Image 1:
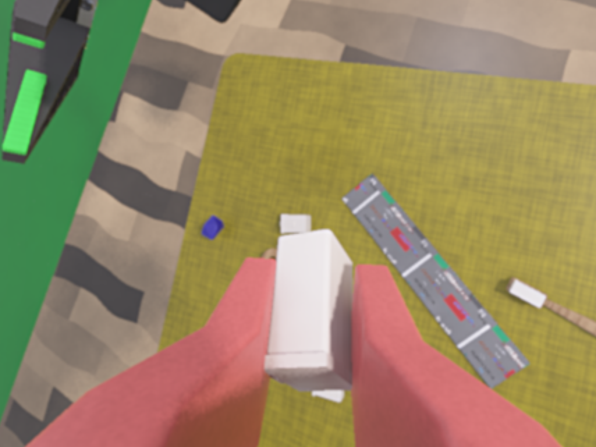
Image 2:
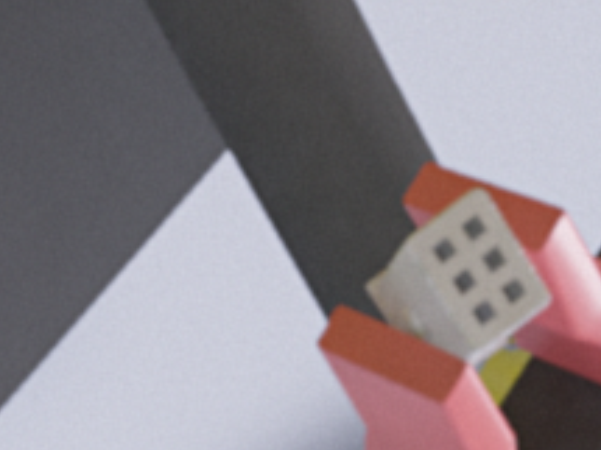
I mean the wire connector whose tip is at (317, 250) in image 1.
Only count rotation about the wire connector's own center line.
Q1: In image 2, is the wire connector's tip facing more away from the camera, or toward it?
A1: Toward
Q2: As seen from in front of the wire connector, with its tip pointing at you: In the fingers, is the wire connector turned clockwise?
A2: Yes
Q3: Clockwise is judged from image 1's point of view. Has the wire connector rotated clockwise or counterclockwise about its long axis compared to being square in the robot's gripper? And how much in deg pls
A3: 22° counterclockwise
